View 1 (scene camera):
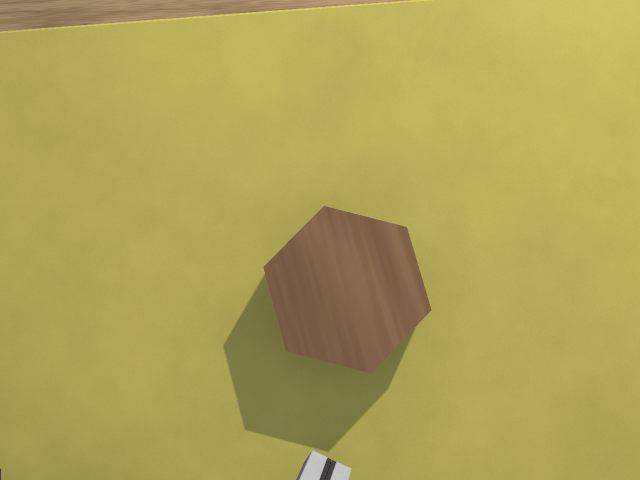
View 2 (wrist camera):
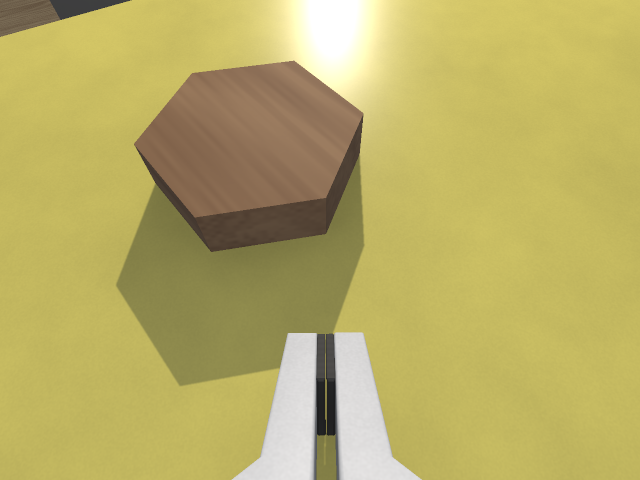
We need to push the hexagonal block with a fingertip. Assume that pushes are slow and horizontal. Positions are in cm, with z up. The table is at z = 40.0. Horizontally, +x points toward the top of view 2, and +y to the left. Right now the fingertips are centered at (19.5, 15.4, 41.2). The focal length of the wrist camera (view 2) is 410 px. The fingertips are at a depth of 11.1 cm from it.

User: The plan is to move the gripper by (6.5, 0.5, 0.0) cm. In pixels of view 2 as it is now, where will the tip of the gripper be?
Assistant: (310, 176)

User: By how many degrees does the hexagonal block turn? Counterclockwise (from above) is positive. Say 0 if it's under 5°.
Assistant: 11

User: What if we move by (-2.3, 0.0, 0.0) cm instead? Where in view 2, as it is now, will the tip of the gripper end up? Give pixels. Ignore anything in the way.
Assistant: (326, 453)
